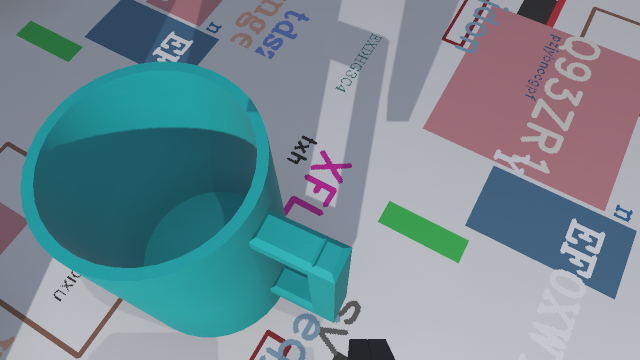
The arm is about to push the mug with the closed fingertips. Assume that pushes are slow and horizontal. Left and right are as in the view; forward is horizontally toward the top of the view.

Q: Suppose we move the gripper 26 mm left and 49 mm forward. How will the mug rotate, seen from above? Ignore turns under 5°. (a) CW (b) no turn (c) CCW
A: c
